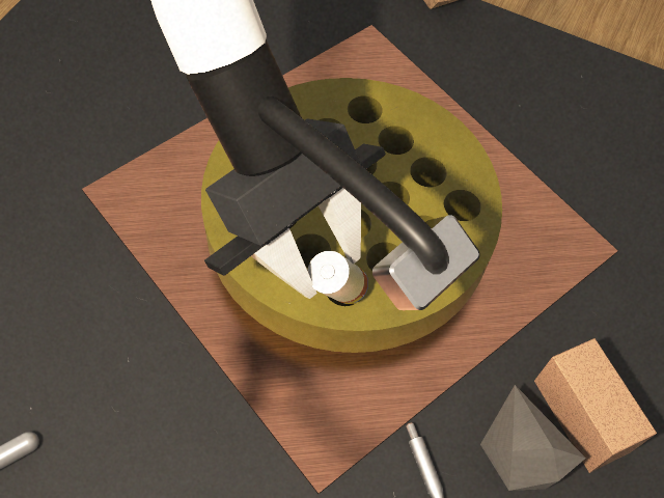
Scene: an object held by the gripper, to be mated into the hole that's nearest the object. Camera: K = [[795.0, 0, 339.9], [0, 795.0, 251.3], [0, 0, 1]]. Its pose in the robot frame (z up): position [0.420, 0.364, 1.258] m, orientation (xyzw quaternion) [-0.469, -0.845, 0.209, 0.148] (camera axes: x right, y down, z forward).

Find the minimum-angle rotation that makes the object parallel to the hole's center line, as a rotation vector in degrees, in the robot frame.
[-7, -25, 0]

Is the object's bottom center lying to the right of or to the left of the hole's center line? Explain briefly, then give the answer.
Bottom at (349,284), hole at (344,288)
Gap along the axis ≈ 9.9 mm
Pushed straight in, it lands at (348,291)
Its miss has a component of 3.8 px right
Scale that way ≈ 1.5 px/mm
Offset = 3.8 / 1.5 = 2.5 mm
Answer: Right

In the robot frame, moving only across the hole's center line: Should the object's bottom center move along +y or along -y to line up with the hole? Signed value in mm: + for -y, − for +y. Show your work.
Move right ≈ -2.6 mm, along [-0.41, 0.91, 0.00]
Move to the far side ≈ 1.9 mm, along [-0.91, -0.41, 0.00]
y: -2.6 × 0.91 + 1.9 × -0.41 = -3.1 mm
Answer: 3.1

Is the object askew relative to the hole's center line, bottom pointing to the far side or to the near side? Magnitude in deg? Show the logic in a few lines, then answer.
Bottom at (349,284)
50 mm back along its center line: (327,272)
If it were straight, that would be at (354,246)
The difference has a component of 24.8 px to the near side
At about 1.46 px/mm, that's 24.8 / 1.46 = 17.0 mm
Its tail end leans asin(17.0 / 50) = 20° that way, so its bottom points to the far side
Answer: Far side, 20°

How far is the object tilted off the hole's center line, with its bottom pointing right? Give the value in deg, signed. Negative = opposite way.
16

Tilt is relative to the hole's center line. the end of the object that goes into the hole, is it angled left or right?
right

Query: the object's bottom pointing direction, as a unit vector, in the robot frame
[-0.42, 0.11, -0.90]

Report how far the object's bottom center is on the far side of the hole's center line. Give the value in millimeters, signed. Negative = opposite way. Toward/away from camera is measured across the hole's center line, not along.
-1.9

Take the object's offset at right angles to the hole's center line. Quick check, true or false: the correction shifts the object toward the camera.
False

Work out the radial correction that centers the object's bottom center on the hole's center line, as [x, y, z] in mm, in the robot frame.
[-0.7, -3.1, 0.0]
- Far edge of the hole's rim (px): (347,270)
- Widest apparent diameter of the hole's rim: 40 px
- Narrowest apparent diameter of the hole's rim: 36 px
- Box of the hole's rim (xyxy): [324, 270, 364, 306]
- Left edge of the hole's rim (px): (325,285)
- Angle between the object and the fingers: 45°
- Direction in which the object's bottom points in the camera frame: [0.27, 0.19, 0.95]
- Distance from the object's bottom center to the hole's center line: 3.2 mm
